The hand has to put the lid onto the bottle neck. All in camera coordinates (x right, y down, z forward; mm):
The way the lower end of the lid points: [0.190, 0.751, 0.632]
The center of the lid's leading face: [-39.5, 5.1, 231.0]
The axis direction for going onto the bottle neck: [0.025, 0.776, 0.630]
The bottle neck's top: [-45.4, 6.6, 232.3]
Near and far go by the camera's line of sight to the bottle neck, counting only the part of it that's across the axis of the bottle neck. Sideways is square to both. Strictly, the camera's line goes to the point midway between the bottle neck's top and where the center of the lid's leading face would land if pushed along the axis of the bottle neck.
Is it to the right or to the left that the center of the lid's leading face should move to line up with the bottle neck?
left
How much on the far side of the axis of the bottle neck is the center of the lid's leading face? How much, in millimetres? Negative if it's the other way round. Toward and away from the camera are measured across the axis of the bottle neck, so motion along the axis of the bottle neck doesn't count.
-1.6
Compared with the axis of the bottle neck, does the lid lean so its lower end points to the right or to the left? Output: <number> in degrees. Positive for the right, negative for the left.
9.5
